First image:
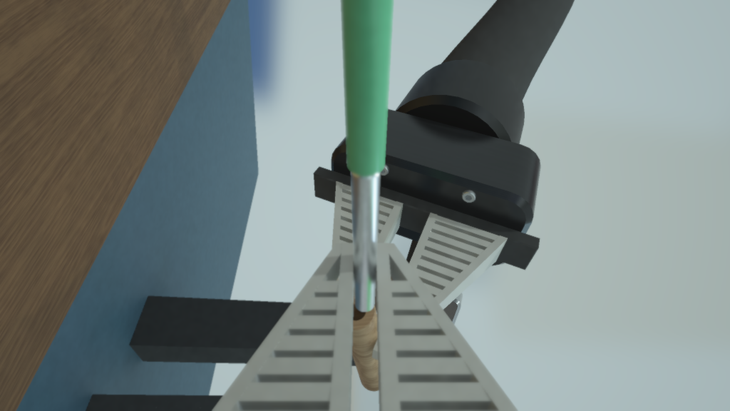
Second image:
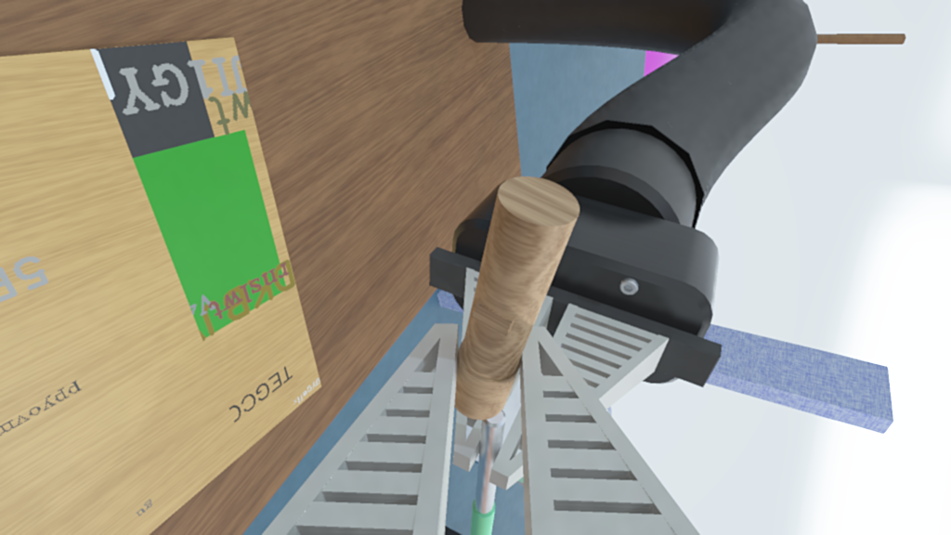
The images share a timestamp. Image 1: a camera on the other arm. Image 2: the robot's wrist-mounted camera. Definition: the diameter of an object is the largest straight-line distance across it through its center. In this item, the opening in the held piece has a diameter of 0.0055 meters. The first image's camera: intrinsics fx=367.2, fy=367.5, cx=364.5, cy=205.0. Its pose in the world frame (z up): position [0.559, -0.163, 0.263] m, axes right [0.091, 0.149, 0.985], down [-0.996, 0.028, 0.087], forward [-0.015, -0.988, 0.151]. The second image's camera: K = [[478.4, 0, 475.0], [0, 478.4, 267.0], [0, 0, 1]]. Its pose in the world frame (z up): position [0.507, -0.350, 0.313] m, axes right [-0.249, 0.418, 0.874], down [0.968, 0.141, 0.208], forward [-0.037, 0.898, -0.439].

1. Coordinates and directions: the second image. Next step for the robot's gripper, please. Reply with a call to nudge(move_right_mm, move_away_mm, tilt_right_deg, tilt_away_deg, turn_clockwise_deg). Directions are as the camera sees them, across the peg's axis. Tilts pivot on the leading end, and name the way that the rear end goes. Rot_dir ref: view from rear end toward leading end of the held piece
nudge(3.7, 3.5, -8, 1, 0)
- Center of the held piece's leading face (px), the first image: [356, 311]
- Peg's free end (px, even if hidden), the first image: [364, 304]
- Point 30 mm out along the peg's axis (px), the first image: [364, 354]
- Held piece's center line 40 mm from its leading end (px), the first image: [372, 370]
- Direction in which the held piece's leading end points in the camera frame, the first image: [-0.13, -0.72, -0.68]
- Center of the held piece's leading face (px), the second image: [477, 394]
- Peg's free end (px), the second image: [494, 415]
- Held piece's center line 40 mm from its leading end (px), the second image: [528, 232]
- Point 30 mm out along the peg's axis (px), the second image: [505, 318]
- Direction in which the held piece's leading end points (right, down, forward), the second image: [-0.17, 0.72, 0.67]
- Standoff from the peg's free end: 12 mm
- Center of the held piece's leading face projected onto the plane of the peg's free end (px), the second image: [475, 428]
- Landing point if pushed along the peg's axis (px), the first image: [355, 288]
